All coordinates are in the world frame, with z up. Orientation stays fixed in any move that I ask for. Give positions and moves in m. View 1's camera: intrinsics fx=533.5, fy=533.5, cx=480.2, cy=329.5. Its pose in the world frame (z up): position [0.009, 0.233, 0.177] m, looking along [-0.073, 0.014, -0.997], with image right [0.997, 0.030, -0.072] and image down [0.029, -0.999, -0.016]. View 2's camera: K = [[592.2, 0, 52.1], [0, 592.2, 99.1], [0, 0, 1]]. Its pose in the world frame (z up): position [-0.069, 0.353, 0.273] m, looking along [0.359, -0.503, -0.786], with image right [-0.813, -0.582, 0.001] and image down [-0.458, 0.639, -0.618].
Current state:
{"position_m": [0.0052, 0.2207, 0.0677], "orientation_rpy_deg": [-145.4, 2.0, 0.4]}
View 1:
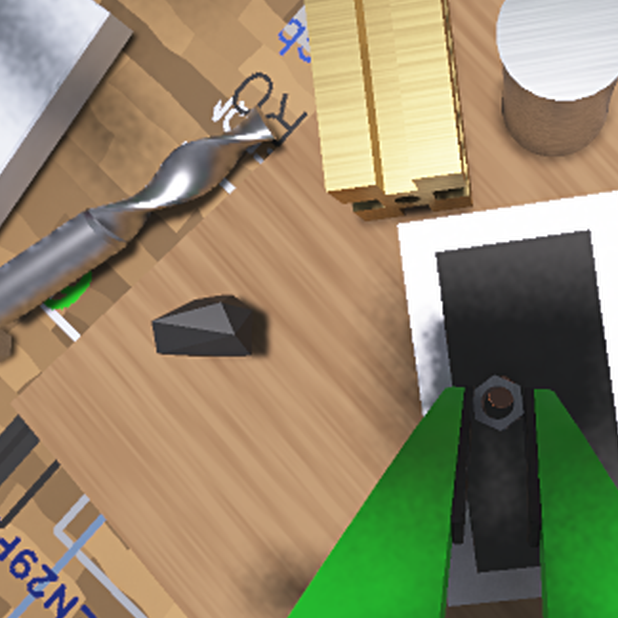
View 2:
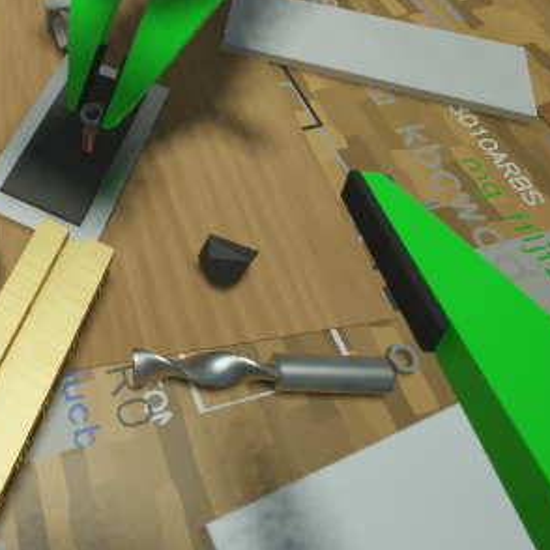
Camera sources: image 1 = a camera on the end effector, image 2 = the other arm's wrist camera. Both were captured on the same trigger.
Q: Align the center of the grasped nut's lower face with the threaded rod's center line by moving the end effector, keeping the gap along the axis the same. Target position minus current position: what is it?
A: [0.0000, 0.0012, 0.0000]

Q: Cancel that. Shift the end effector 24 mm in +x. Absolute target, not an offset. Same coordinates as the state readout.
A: [0.0292, 0.2207, 0.0677]

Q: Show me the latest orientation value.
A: [-145.4, 2.0, 0.4]
